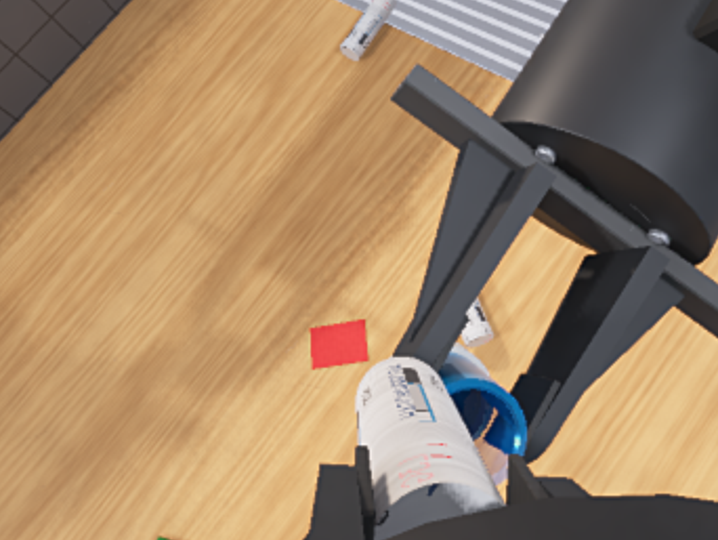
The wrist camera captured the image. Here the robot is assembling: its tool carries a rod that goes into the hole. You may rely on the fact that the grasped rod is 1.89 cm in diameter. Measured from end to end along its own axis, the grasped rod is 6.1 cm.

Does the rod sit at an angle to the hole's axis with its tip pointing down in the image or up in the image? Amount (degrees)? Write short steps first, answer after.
Tip at (401, 402)
30 mm back along its center line: (417, 459)
If it were straight, that would be at (431, 454)
The difference has a component of 5.2 px down in the image
At about 6.21 px/mm, that's 5.2 / 6.21 = 0.8 mm
Its back end leans asin(0.8 / 30) = 2° that way, so its tip points up in the image
Answer: 2° up

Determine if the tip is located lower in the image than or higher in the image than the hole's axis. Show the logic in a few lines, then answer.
Tip at (401, 402), hole at (472, 436)
Gap along the axis ≈ 1.1 mm
Pushed straight in, it lands at (400, 401)
Its miss has a component of 36.6 px up in the image
Scale that way ≈ 4.84 px/mm
Offset = 36.6 / 4.84 = 7.6 mm
Answer: Higher

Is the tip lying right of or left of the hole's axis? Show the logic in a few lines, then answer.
Tip at (401, 402), hole at (472, 436)
Gap along the axis ≈ 1.1 mm
Pushed straight in, it lands at (400, 401)
Its miss has a component of 71.7 px left
Scale that way ≈ 4.71 px/mm
Offset = 71.7 / 4.71 = 15.2 mm
Answer: Left

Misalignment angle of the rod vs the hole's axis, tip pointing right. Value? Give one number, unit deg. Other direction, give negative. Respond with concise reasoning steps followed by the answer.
Tip at (401, 402)
30 mm back along its center line: (417, 459)
If it were straight, that would be at (431, 454)
The difference has a component of 13.5 px left
At about 6.03 px/mm, that's 13.5 / 6.03 = 2.2 mm
Its back end leans asin(2.2 / 30) = 4° that way, so its tip points right
Answer: 4

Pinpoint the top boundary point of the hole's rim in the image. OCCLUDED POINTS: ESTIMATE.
(472, 390)

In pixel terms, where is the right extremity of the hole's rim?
(516, 434)

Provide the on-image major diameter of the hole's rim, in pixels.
93

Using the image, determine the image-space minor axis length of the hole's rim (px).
88

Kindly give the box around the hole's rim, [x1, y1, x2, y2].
[427, 390, 516, 482]

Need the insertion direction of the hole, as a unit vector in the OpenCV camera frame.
[-0.08, 0.04, 1.00]

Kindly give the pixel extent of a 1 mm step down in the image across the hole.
4.8

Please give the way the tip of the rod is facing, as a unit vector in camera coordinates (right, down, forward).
[-0.01, 0.01, 1.00]

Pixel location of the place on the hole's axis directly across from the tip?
(473, 437)

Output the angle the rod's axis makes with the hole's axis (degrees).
5
